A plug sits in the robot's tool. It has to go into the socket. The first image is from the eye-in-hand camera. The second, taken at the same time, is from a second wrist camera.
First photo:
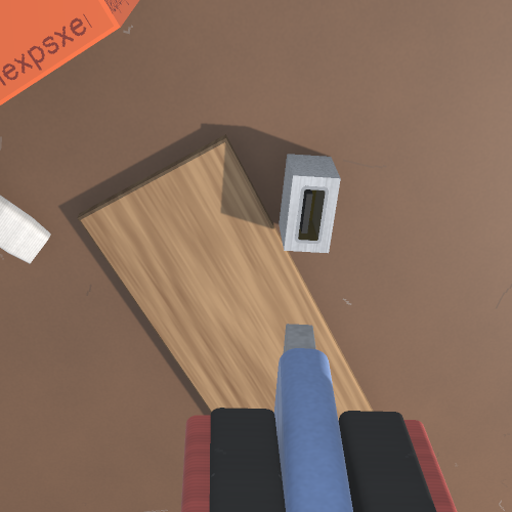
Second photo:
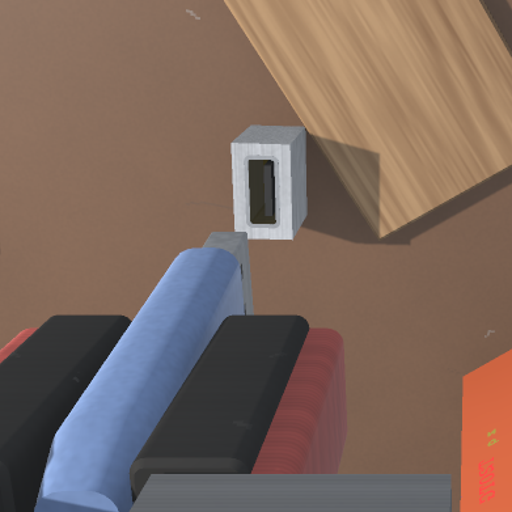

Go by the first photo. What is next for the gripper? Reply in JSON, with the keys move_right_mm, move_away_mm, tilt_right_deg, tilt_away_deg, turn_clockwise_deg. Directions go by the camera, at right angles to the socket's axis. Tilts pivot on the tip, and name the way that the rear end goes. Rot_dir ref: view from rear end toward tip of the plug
{"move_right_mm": 9.0, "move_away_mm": -1.5, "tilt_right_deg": 2, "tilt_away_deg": 3, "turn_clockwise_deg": 2}
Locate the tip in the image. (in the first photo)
[296, 354]
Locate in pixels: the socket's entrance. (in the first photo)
[311, 215]
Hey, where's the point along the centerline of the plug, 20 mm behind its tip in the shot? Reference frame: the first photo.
[302, 425]
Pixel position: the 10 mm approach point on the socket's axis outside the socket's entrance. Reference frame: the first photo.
[316, 233]
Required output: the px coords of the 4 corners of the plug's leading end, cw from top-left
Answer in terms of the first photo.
[285, 322], [313, 324], [306, 385], [280, 383]
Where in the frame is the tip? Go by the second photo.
[233, 275]
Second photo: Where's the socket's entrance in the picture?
[262, 192]
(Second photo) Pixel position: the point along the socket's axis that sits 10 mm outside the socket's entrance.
[249, 208]
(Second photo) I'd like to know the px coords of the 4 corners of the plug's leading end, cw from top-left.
[210, 231], [247, 230], [254, 318], [219, 318]
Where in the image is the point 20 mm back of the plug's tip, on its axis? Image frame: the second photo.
[196, 349]
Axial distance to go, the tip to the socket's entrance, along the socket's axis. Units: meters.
0.0525 m
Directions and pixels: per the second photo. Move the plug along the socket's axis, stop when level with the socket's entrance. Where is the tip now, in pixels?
[305, 170]
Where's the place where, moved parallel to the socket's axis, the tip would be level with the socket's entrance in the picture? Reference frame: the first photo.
[274, 231]
